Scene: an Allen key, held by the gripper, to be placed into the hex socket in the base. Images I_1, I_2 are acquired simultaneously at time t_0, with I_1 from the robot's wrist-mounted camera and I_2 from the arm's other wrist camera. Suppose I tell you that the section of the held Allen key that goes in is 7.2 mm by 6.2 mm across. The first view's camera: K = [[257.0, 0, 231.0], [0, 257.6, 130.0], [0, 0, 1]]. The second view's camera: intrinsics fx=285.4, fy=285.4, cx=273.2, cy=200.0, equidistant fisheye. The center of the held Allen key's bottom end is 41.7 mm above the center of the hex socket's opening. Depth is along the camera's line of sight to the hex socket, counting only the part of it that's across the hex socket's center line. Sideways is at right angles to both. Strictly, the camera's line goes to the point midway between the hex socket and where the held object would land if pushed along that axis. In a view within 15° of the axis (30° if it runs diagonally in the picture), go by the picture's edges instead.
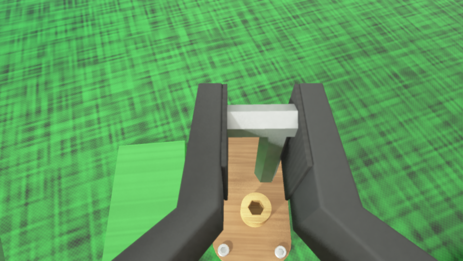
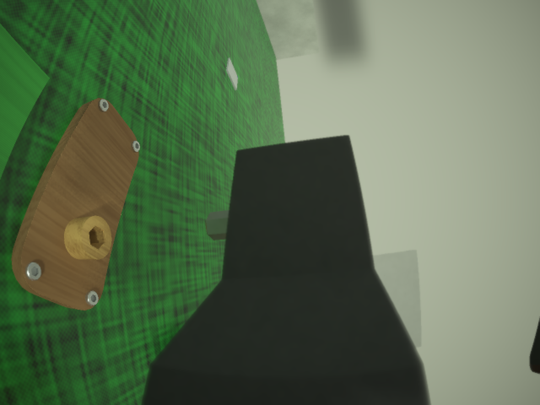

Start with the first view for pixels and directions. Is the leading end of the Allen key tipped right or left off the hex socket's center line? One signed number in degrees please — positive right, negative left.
1.2
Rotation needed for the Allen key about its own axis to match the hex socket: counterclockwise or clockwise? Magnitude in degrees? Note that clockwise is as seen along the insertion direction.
1.7° clockwise
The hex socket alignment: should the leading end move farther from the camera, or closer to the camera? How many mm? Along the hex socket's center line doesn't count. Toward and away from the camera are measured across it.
0 mm
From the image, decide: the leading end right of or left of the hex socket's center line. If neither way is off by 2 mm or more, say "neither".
neither
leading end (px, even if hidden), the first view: (265, 173)
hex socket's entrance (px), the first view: (256, 207)
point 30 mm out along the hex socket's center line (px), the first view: (263, 186)
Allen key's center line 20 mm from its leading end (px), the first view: (272, 145)
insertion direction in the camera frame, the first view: [0.00, 0.51, 0.86]
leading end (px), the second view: (210, 226)
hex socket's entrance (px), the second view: (97, 237)
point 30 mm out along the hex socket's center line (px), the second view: (172, 231)
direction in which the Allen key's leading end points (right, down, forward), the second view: [-0.97, 0.12, 0.21]
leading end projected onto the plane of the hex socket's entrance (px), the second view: (96, 236)
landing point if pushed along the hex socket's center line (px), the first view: (255, 206)
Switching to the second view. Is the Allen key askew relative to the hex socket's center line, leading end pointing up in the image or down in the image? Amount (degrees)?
0.4° down
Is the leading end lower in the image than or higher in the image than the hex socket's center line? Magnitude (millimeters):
0 mm
